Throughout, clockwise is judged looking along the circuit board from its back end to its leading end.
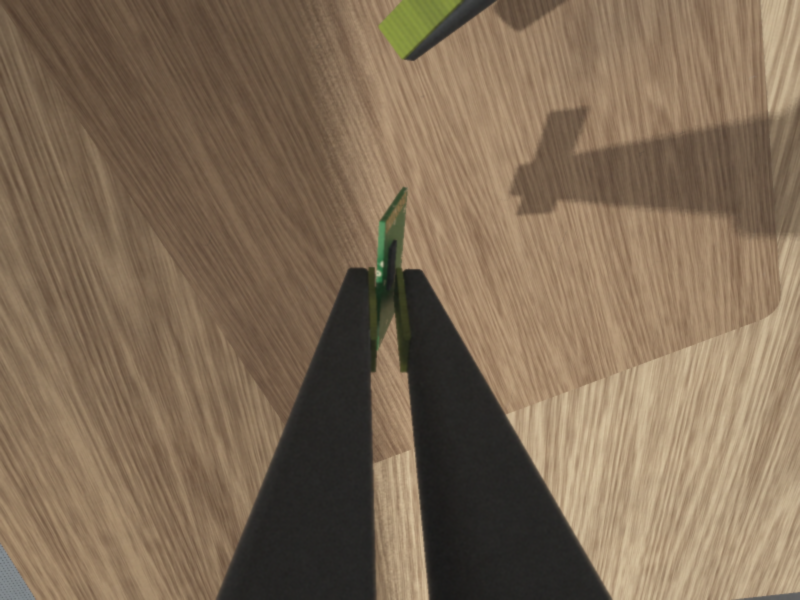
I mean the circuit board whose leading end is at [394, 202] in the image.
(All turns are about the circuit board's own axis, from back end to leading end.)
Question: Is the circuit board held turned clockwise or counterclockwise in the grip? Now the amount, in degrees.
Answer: Counterclockwise, 17°
